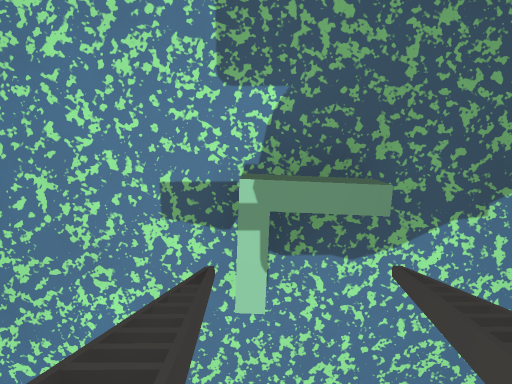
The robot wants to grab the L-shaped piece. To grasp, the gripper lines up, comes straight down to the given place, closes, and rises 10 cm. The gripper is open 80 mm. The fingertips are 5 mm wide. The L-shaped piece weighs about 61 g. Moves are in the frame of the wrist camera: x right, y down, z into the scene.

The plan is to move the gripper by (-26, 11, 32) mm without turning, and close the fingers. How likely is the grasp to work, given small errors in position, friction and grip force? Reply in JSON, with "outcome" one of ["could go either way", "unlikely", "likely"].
{"outcome": "likely"}
